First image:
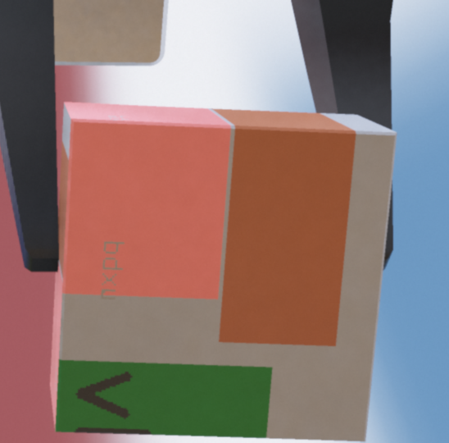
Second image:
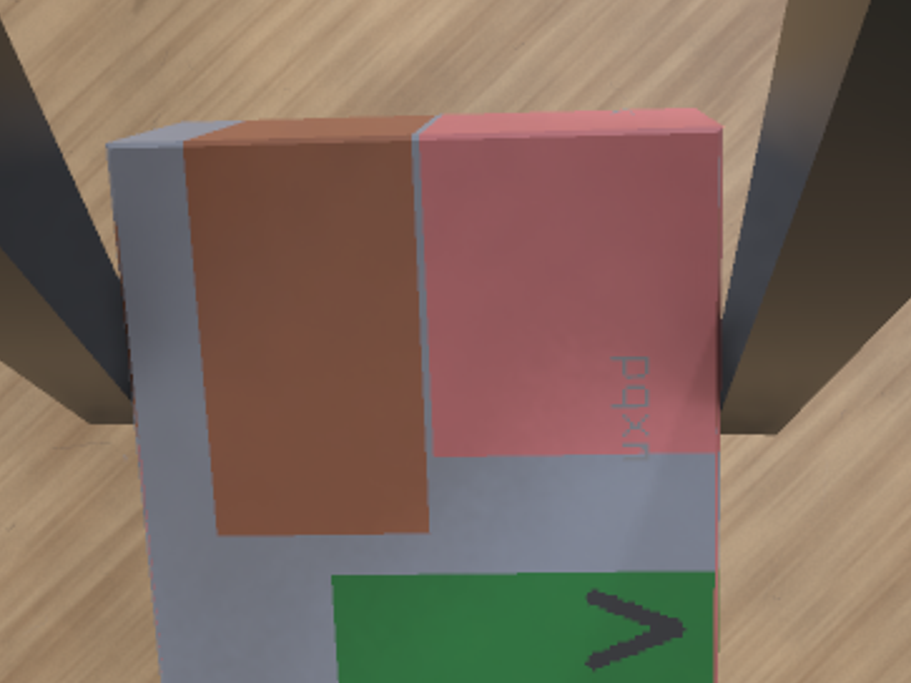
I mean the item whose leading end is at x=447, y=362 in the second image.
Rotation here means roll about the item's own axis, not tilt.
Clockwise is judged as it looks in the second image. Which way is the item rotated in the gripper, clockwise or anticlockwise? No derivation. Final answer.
anticlockwise

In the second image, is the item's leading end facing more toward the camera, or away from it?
away

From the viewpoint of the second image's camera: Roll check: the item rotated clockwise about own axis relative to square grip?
no
